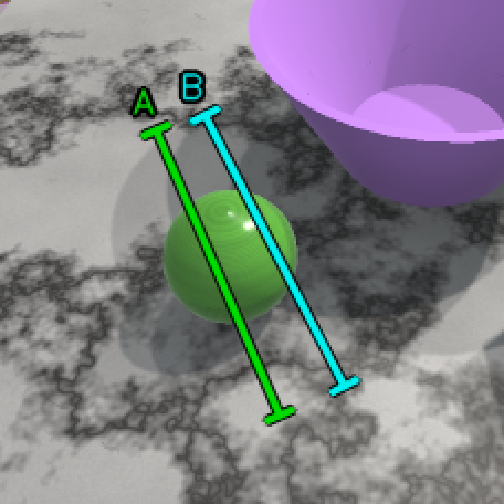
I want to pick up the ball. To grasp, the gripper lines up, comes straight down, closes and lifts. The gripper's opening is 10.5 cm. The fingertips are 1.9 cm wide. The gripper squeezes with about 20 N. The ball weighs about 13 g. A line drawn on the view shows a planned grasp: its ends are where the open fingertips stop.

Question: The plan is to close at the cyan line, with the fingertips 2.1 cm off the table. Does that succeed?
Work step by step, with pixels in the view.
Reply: Open fingertips: (205, 115) and (344, 386)
Way in: clear.
The fingers overlap it by 1.4 cm from their tips.
Width at the pads: 3.3 cm
Once gripped, the pads press on it about 15° from head-on.
Weight: about 13 g
Center of mass: (230, 256), 0.9 cm horizontally from the middle of where it's gripped
The pads can hold that.
Answer: Yes.
